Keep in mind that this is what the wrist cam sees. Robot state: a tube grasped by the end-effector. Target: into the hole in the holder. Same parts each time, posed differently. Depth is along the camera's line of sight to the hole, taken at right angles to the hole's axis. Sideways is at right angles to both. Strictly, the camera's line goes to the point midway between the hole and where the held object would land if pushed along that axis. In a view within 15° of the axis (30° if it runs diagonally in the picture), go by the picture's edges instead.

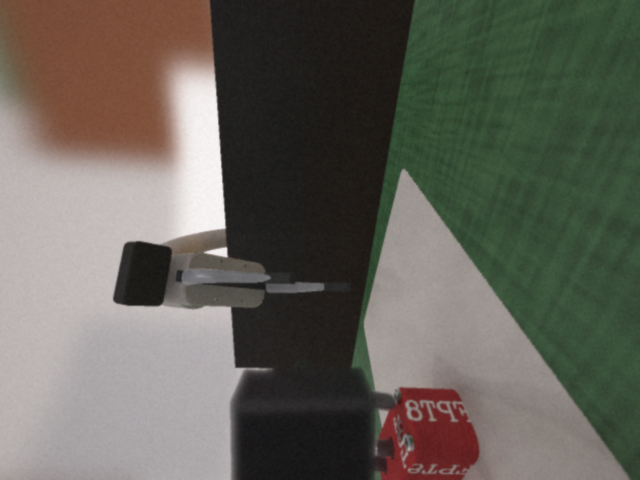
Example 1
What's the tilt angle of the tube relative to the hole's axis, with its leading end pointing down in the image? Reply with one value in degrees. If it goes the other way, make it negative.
+5
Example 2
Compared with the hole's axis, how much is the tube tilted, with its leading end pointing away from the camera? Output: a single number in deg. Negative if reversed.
+3
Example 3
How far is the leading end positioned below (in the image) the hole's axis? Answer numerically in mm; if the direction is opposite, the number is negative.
-12
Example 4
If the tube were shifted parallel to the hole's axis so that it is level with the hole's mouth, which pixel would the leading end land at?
(400, 403)

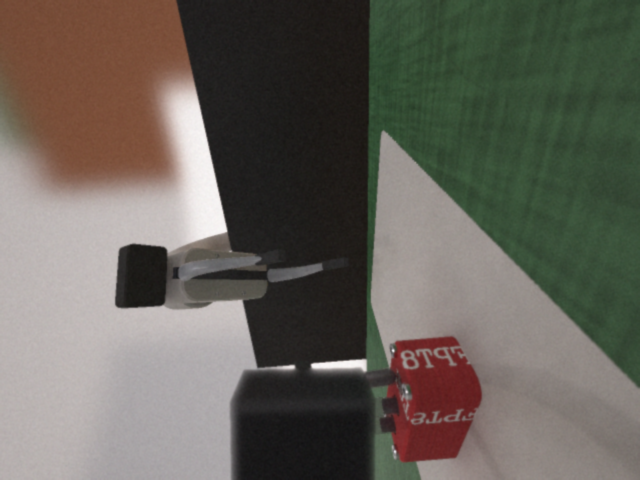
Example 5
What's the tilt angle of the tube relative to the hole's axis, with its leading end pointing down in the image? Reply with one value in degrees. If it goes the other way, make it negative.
-4
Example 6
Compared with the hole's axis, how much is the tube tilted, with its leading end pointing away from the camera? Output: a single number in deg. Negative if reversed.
-4
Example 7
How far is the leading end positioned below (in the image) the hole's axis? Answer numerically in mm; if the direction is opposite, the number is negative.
-4
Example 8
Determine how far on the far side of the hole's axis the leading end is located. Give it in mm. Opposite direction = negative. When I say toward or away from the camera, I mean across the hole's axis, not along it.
+1
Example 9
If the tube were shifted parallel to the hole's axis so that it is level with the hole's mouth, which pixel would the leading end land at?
(397, 375)

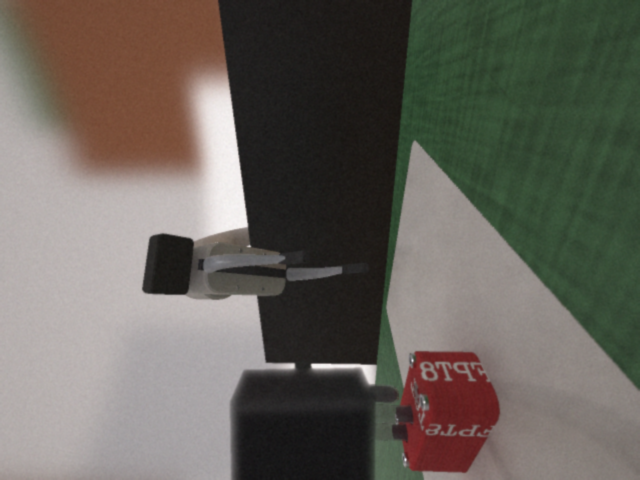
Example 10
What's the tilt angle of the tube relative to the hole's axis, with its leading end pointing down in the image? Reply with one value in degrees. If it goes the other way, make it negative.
+2
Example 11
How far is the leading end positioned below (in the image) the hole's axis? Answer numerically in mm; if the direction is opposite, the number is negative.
+1
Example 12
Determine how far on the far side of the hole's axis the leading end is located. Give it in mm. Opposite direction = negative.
-1
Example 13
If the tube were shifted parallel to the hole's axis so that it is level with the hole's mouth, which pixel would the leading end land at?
(417, 395)

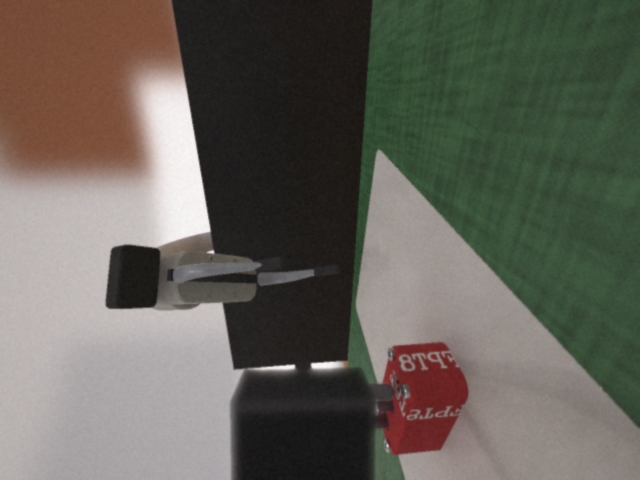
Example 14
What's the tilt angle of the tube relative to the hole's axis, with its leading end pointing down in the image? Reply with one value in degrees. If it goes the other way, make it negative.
+5
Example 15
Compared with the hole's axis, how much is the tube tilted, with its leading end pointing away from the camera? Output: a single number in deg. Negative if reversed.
+6
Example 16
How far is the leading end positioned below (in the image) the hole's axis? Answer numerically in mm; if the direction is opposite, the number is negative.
+3
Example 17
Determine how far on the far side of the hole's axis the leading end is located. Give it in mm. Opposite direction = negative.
-5
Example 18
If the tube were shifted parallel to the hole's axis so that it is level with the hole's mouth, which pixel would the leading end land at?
(400, 391)

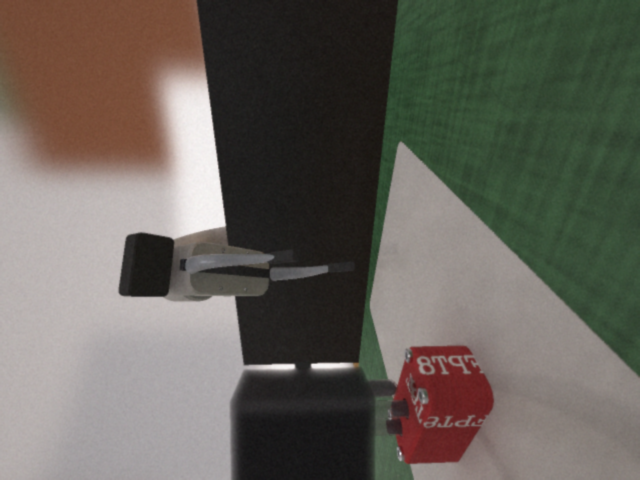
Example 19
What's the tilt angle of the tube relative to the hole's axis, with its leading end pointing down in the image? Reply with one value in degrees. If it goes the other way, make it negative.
0
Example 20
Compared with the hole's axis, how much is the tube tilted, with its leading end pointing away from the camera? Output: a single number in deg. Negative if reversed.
0
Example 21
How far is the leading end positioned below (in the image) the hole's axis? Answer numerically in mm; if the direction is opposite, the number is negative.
0
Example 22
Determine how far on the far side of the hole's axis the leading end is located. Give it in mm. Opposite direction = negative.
0
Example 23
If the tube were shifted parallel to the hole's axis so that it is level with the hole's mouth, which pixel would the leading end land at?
(412, 387)
